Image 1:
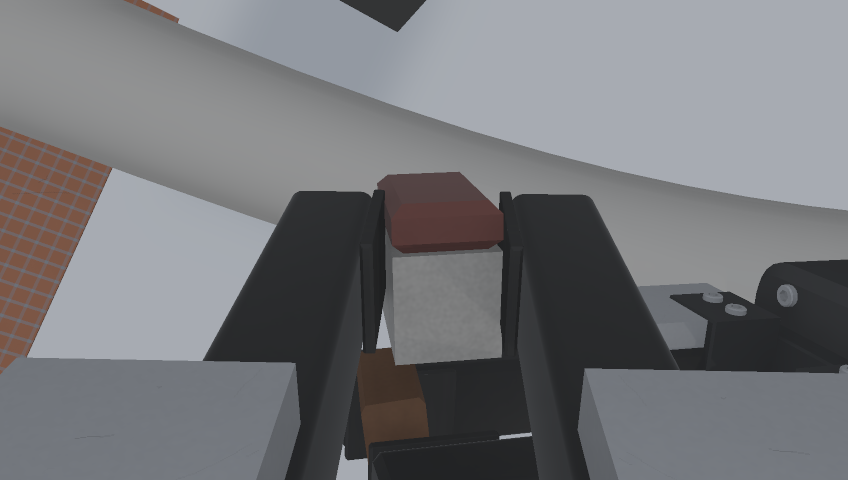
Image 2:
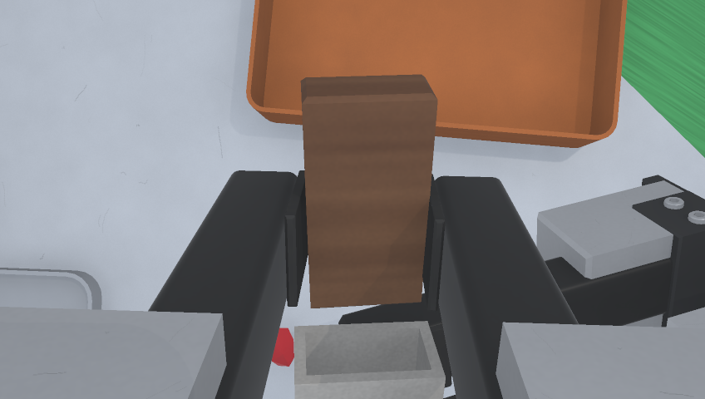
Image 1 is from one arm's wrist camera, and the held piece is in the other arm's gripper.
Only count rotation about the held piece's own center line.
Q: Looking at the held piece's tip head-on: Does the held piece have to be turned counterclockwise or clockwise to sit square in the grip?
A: counterclockwise
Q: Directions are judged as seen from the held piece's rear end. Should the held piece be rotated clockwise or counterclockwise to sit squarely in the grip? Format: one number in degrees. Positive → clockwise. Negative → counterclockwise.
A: 7
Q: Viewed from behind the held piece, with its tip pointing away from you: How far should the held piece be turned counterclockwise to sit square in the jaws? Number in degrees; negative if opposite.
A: -7
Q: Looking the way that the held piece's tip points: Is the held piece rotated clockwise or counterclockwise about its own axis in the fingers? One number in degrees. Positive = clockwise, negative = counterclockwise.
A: -7
